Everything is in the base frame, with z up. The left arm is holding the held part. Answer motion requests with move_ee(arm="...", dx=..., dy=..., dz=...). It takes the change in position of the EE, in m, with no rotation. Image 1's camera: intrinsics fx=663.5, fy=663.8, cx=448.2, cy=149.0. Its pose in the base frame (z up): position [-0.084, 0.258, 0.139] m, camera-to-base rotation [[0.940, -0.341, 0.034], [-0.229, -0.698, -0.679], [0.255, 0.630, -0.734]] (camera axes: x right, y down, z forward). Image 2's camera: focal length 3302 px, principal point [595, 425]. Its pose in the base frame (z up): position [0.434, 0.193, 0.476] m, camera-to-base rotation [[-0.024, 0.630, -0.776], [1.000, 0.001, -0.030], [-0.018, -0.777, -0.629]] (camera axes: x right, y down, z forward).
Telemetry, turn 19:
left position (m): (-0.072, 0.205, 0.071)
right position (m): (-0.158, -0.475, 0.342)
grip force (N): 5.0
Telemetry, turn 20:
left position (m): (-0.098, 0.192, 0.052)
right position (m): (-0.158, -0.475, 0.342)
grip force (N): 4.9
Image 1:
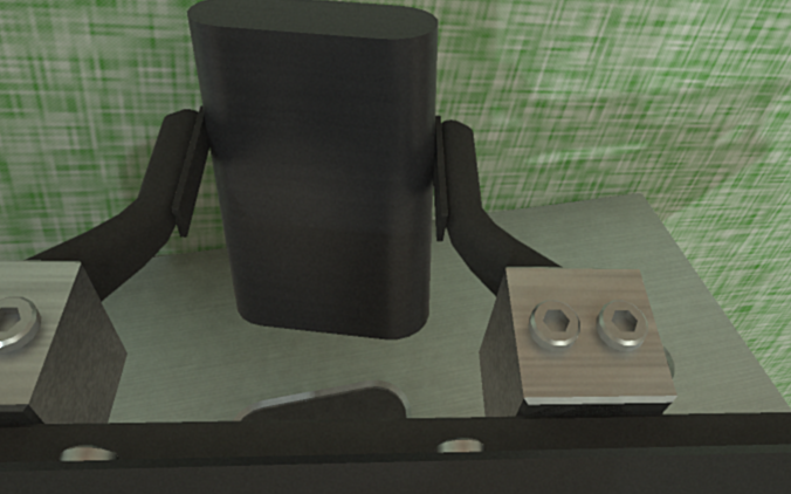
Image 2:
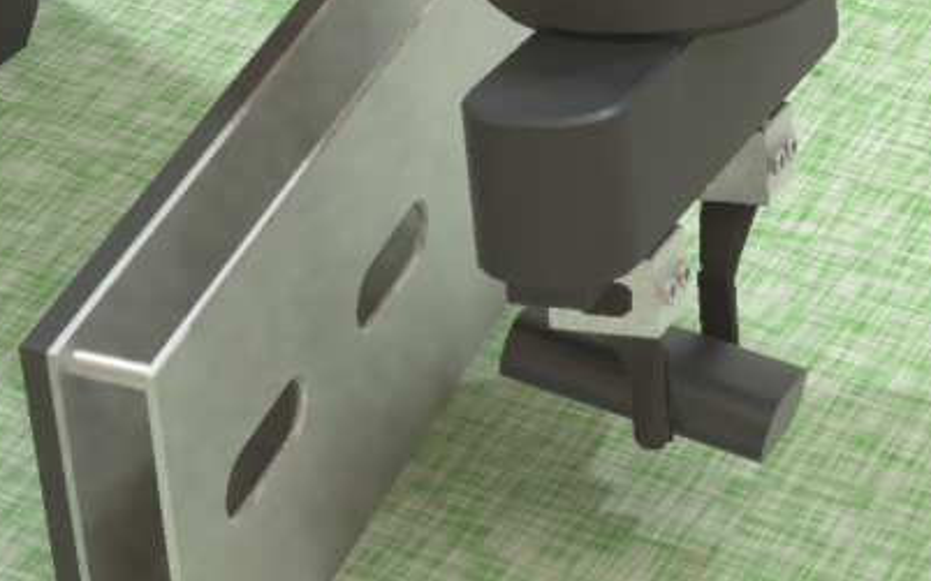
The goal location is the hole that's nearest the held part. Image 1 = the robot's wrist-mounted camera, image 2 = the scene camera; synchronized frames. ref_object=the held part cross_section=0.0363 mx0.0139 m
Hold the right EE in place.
move_ee(arm="right", dx=0.000, dy=0.000, dz=0.000)
